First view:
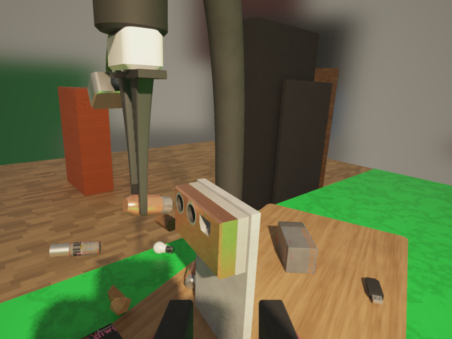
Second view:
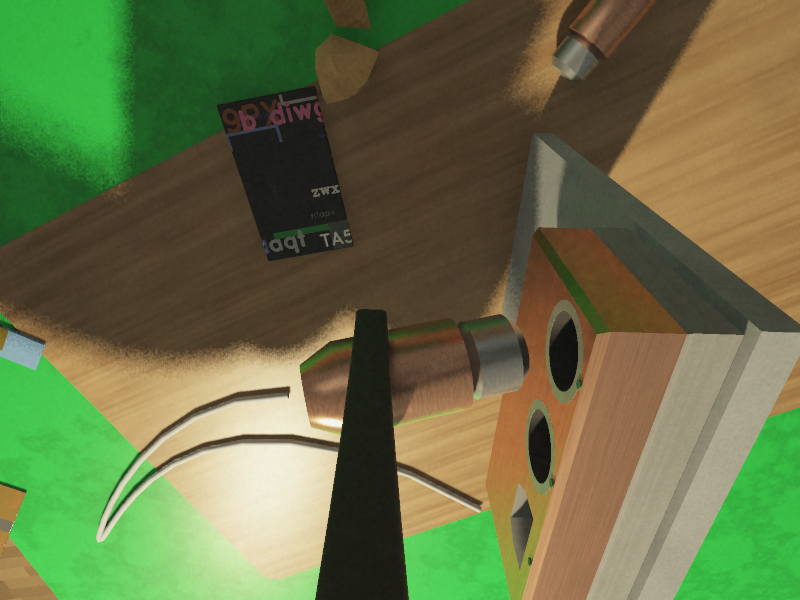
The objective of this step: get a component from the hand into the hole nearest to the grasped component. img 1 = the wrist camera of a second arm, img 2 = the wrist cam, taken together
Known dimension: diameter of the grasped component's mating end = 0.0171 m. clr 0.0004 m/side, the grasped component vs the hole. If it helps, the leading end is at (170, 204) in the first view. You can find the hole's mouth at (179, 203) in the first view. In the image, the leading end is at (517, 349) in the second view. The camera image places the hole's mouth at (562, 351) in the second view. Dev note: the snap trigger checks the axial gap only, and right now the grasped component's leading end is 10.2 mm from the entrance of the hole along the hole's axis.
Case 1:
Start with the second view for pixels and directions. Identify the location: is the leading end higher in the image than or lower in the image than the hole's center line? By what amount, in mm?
0.0 mm

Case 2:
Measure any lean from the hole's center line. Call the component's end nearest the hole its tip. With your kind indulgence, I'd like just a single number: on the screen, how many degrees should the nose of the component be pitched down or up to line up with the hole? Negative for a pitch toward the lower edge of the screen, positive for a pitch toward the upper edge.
-13.2°

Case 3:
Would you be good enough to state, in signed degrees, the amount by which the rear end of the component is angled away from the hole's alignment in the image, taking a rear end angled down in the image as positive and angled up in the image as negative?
+13.2°

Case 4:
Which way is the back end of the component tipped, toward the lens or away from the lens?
Toward the lens

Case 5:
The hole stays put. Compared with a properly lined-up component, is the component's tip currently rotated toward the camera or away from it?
The tip is rotated 5.4° away from the camera.
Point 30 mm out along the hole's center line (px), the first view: (151, 207)
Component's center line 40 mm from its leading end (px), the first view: (132, 205)
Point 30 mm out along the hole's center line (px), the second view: (428, 347)
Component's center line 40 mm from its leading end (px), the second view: (338, 388)
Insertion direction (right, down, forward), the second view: [1.00, 0.03, 0.05]
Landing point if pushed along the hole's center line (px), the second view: (562, 351)
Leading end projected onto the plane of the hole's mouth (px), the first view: (179, 203)
